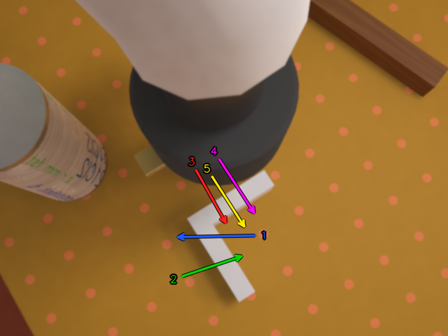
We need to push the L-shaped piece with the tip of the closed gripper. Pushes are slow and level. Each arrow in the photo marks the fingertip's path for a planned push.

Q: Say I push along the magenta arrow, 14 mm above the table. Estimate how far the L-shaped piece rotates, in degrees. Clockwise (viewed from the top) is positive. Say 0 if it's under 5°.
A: 21
